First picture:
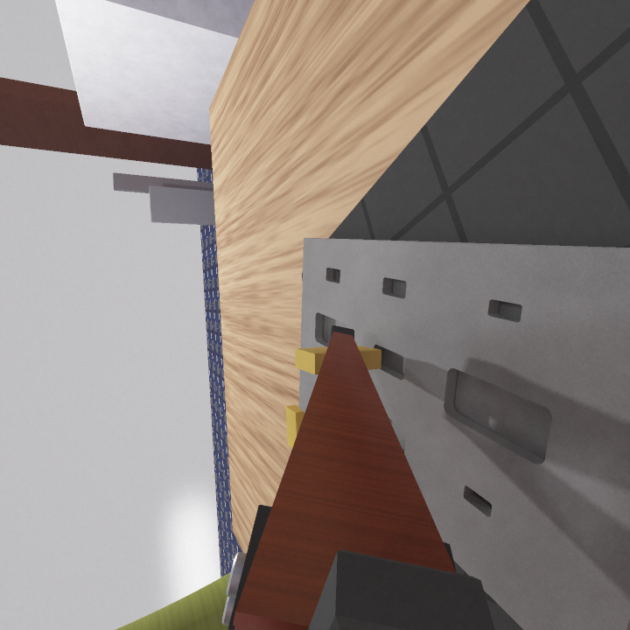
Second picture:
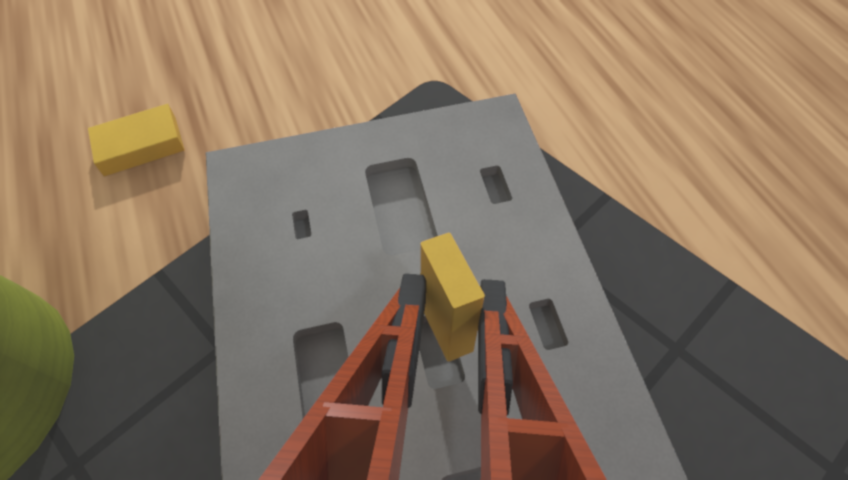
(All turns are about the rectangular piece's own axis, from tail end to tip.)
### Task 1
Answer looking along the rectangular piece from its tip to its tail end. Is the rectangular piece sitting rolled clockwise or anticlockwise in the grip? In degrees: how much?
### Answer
28 deg clockwise
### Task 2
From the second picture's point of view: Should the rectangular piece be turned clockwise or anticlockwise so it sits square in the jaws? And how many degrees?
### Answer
28 deg clockwise
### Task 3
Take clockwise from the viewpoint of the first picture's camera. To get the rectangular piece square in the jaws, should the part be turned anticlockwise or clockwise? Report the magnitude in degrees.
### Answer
28 deg clockwise
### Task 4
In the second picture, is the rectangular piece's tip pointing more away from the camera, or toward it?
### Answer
Away
